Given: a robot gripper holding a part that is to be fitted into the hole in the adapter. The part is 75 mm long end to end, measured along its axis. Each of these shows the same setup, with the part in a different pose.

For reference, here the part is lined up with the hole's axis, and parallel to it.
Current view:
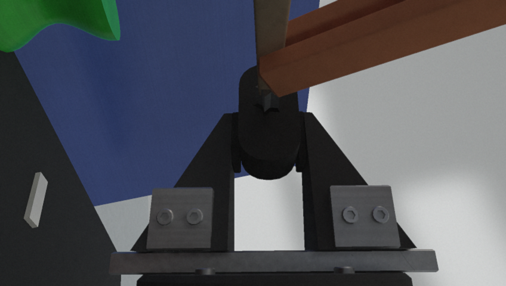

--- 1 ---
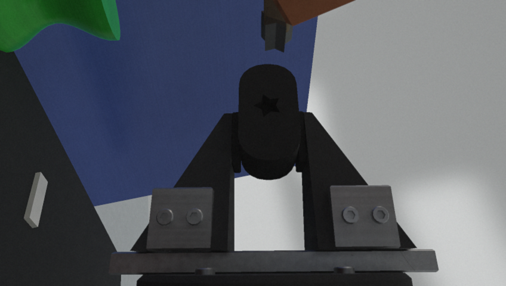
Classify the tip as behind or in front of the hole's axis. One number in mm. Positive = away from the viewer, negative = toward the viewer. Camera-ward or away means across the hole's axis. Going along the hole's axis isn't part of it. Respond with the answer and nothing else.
0

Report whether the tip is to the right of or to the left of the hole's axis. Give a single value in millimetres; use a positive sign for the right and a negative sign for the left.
1
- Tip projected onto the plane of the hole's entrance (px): (271, 106)

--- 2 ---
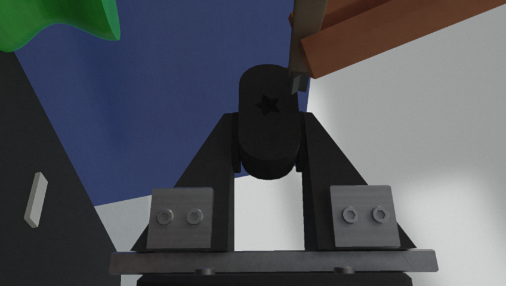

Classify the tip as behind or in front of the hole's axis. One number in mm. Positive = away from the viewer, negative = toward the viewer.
6

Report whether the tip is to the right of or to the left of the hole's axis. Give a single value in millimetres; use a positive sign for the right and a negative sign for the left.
8
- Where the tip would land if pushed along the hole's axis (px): (294, 93)

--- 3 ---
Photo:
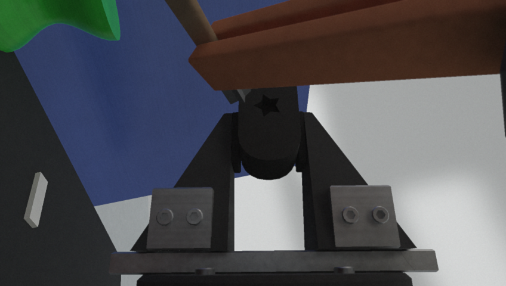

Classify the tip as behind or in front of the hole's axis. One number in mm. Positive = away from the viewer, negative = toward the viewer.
0

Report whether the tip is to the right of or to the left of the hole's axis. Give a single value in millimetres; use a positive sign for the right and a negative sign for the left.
-9
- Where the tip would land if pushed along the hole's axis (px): (240, 106)

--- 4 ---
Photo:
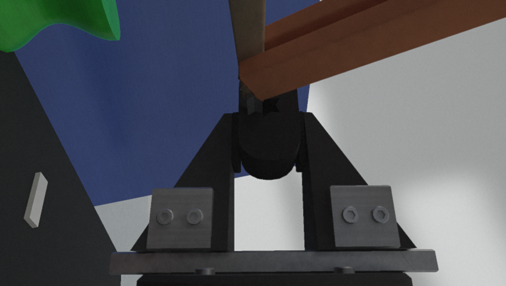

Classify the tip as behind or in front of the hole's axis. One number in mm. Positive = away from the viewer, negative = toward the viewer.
-1

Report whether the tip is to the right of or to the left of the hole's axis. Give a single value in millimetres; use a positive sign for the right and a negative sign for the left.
-5
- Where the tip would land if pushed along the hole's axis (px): (253, 106)

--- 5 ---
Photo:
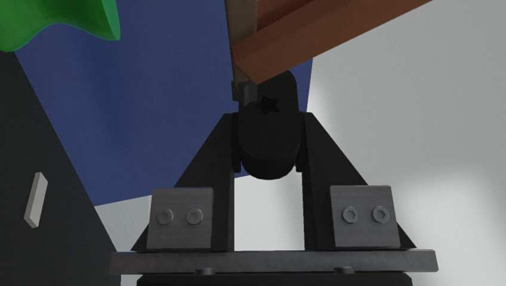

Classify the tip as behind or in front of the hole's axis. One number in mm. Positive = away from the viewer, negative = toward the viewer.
0

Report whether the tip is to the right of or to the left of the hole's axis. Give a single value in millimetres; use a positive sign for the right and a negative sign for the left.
-7
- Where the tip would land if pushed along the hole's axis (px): (245, 106)

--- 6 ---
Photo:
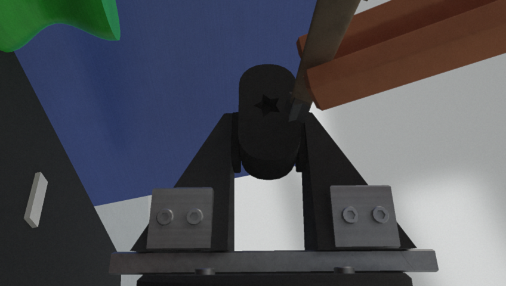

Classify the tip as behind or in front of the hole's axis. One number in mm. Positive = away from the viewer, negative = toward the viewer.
-5

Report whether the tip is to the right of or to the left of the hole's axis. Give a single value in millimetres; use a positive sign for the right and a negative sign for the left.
9
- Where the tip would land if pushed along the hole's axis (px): (294, 122)

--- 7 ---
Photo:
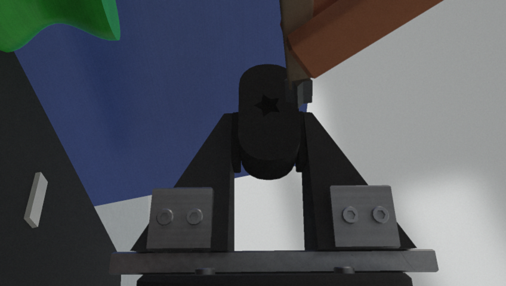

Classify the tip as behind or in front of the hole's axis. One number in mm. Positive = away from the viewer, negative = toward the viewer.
-3

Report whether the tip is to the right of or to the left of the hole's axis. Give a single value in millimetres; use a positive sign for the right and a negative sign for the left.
9
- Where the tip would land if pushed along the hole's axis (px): (296, 117)
